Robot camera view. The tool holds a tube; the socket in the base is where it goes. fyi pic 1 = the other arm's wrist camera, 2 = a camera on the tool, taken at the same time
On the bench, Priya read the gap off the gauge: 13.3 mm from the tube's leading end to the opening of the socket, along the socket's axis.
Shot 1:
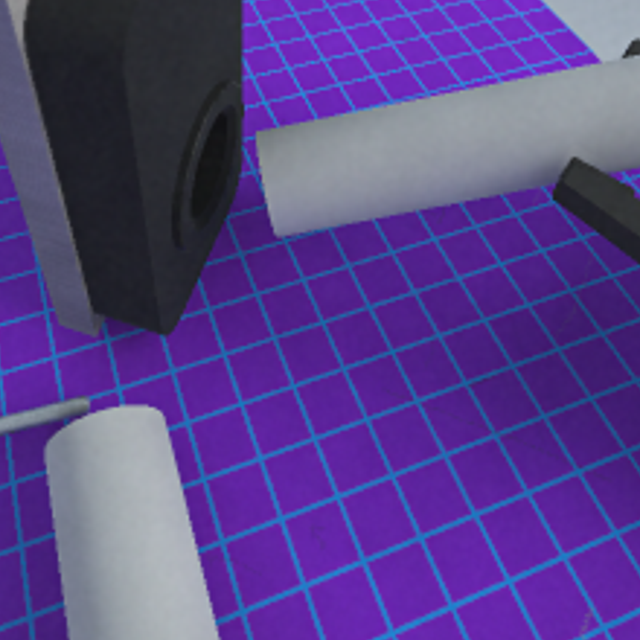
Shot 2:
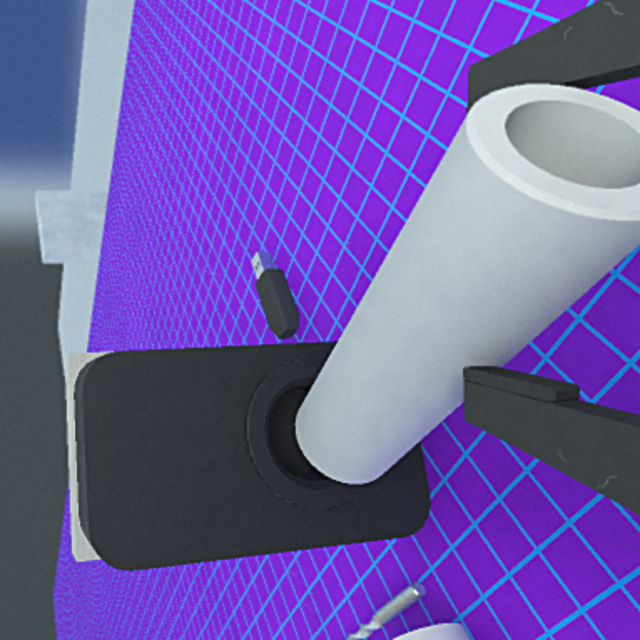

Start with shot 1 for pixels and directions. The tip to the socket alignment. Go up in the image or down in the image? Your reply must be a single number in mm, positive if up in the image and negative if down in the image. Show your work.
Tip at [266, 184], socket at [215, 167]
Gap along the axis ≈ 13.3 mm
Pushed straight in, it lands at [215, 170]
Its miss has a component of 2.6 px down in the image
Scale that way ≈ 4.12 px/mm
Offset = 2.6 / 4.12 = 0.6 mm
So: 0.6

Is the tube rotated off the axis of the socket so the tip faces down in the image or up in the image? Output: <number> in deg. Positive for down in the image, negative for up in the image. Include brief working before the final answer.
Tip at [266, 184]
50 mm back along its center line: [472, 143]
If it were straight, that would be at [475, 240]
The difference has a component of 94.2 px up in the image
At about 4.3 px/mm, that's 94.2 / 4.3 = 21.9 mm
Its back end leans asin(21.9 / 50) = 26° that way, so its tip points down in the image
So: 26

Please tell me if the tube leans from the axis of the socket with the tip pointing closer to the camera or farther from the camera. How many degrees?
6 degrees closer
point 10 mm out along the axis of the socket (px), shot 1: [254, 177]
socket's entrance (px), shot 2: [314, 432]
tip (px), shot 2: [343, 435]
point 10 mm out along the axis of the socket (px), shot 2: [333, 434]
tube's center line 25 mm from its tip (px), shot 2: [372, 398]
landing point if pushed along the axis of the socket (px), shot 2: [317, 432]

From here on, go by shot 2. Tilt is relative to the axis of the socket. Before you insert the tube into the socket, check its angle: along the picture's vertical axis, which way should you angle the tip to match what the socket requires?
Up

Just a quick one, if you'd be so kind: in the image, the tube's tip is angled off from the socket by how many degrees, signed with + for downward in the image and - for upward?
+22°
